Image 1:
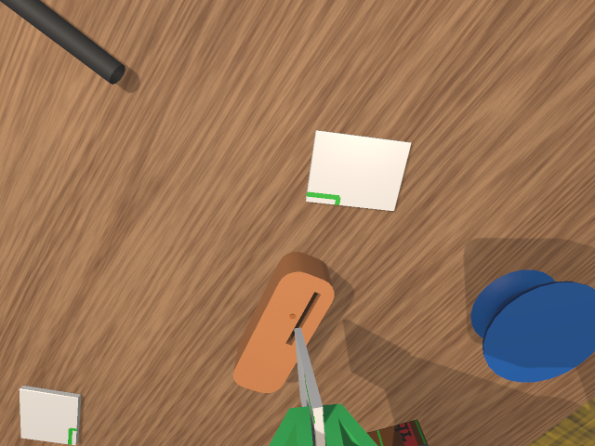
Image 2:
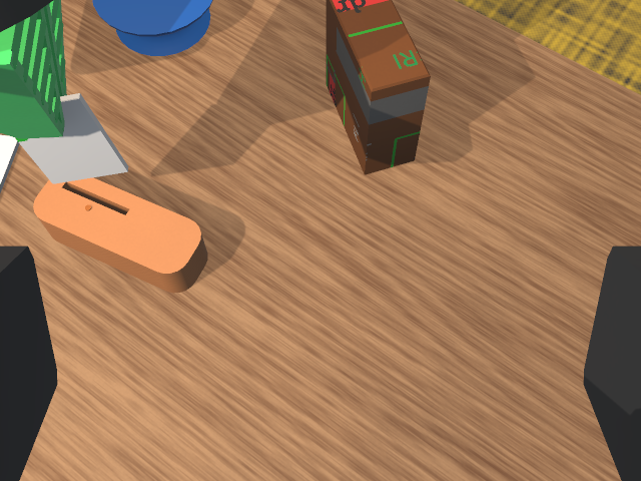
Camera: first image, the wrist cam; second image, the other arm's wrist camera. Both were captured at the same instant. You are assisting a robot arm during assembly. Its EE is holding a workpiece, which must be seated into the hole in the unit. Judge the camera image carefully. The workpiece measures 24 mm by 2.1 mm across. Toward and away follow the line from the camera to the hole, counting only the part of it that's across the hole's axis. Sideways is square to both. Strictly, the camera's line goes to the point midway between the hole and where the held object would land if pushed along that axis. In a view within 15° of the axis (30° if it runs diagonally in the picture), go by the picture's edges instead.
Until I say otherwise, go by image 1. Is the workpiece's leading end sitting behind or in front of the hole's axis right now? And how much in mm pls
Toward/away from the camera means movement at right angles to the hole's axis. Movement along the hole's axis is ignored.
Behind, 3.3 mm
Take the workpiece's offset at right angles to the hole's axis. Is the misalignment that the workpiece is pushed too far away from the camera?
Yes
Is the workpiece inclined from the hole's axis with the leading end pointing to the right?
No
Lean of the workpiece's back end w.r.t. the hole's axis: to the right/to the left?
Right
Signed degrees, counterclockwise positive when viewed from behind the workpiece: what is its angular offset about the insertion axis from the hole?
+29
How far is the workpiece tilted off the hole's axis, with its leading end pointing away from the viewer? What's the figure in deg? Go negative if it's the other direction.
10
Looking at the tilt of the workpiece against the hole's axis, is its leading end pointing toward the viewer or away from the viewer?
Away
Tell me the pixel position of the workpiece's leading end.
(300, 362)
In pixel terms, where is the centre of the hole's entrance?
(302, 319)
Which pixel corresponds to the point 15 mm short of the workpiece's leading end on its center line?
(308, 397)
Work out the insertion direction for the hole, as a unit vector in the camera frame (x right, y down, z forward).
[-0.04, -0.37, 0.93]
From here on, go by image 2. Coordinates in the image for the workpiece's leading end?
(90, 175)
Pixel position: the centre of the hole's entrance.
(95, 198)
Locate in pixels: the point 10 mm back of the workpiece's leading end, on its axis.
(75, 155)
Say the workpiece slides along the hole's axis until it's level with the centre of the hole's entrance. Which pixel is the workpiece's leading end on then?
(105, 202)
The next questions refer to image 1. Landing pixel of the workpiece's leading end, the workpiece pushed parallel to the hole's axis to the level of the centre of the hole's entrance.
(298, 327)
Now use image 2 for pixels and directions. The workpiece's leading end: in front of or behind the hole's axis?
In front
